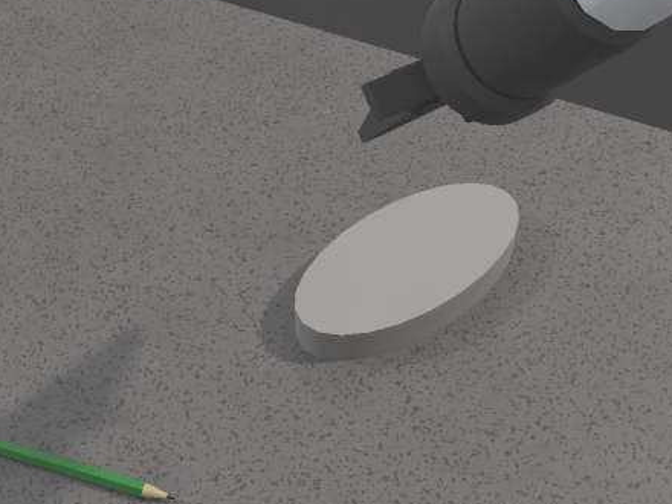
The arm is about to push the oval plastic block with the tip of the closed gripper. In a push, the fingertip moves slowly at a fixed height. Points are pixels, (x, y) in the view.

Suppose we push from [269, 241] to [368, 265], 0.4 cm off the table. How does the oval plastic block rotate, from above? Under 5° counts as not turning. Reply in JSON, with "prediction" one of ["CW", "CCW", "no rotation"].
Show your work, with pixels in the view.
In the view, it goes mostly right.
The center of mass is at [410, 266]. Projected to the push's height, it's at [409, 275].
The push's line passes through the center of mass.
Pushing right, through the center of mass, slides it with almost no turn.
Answer: {"prediction": "no rotation"}
